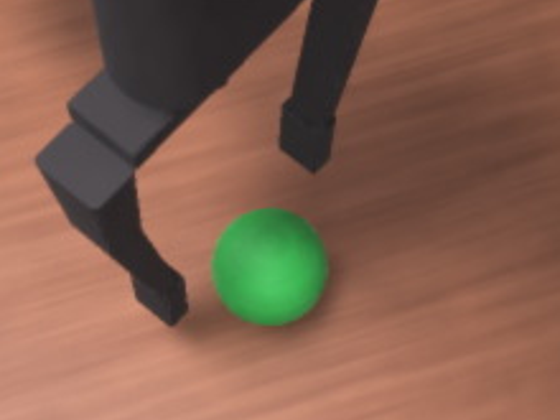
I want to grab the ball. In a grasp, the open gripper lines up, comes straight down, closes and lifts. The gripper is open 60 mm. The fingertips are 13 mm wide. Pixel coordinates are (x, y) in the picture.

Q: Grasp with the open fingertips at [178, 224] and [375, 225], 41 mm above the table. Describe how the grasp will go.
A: The fingers miss it, and close on air.
